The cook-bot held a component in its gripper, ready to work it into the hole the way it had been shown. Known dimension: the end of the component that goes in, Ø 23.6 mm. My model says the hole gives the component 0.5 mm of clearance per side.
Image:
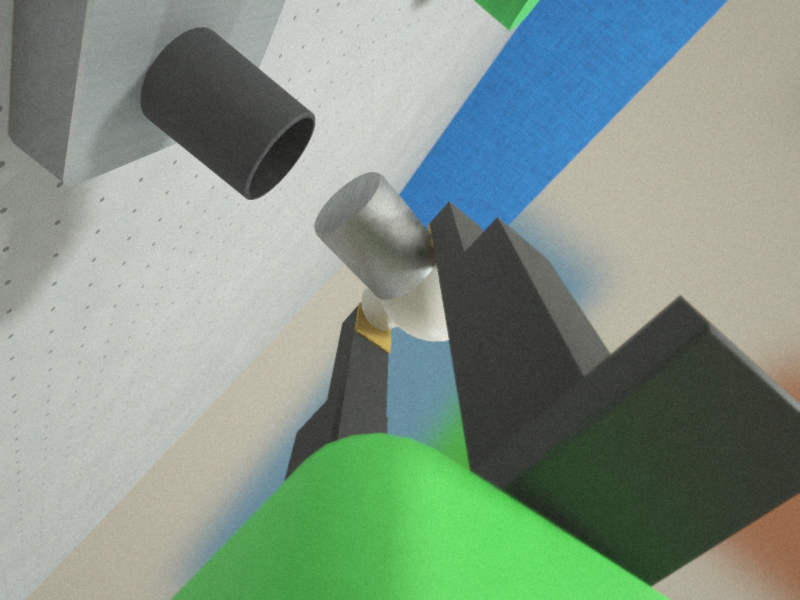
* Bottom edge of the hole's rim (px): (252, 196)
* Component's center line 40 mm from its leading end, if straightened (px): (463, 297)
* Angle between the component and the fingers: 101.4 degrees
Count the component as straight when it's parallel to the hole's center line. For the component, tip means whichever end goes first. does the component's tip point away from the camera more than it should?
no
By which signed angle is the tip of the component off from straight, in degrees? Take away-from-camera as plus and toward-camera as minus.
-29.1°
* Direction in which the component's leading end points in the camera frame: [-0.58, -0.61, -0.53]
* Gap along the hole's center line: 18.5 mm
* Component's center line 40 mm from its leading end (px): (430, 296)
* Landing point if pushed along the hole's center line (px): (291, 156)
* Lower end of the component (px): (346, 202)
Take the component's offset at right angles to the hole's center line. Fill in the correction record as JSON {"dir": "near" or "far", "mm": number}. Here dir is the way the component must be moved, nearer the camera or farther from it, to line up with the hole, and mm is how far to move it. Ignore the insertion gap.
{"dir": "near", "mm": 5.4}
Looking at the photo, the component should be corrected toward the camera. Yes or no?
Yes
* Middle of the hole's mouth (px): (282, 158)
